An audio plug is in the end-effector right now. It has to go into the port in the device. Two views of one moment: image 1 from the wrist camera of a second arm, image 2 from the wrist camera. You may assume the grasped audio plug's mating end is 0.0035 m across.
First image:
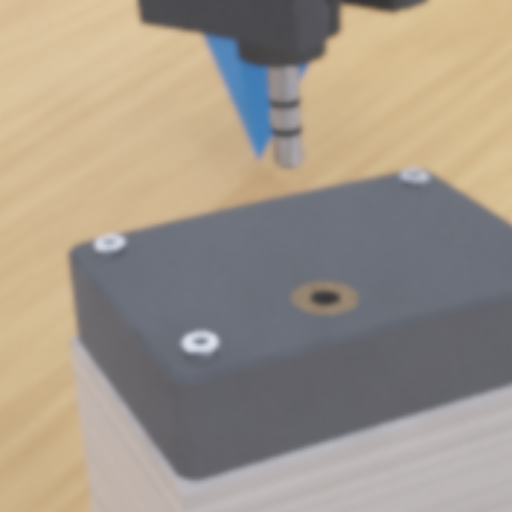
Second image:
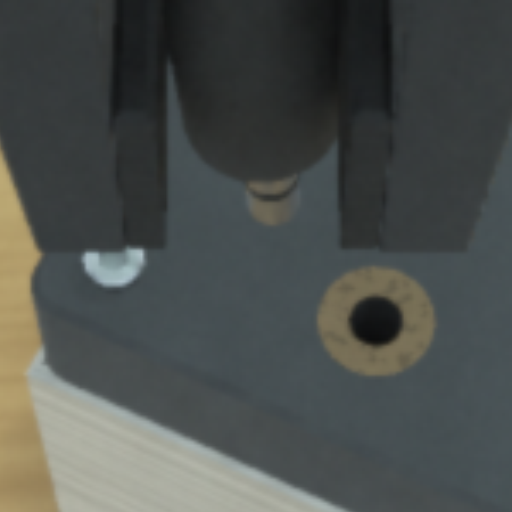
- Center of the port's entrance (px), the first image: [325, 298]
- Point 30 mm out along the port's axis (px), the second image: [399, 143]
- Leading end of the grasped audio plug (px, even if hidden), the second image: [274, 203]
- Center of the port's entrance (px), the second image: [376, 321]
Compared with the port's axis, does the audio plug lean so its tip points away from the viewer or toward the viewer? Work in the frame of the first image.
Away
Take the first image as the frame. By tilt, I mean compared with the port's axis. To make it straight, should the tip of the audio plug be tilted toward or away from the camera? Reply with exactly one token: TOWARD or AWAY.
TOWARD
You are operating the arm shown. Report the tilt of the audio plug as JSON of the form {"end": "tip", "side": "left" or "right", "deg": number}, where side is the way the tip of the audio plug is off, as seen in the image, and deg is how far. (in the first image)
{"end": "tip", "side": "right", "deg": 1.9}
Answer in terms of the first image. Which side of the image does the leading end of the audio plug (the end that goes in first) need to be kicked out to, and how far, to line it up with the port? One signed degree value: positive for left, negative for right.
1.9°
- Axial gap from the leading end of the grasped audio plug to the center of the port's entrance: 21.5 mm
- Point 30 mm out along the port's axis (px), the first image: [324, 78]
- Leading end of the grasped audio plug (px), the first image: [289, 164]
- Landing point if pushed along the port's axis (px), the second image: [271, 324]
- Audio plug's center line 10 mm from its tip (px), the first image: [284, 85]
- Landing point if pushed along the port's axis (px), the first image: [291, 322]
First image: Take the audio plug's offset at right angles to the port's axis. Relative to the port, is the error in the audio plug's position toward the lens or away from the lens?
Toward the lens
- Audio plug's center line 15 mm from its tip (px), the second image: [261, 101]
